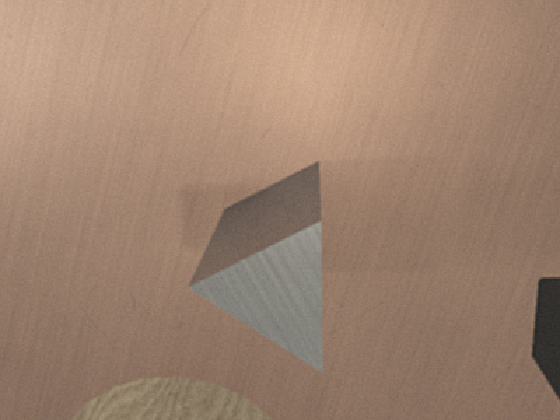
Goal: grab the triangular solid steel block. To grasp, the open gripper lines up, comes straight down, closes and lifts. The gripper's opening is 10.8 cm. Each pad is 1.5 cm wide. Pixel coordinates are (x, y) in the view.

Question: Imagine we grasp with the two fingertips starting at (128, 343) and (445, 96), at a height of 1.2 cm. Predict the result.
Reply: It's held firmly, and lifts cleanly.
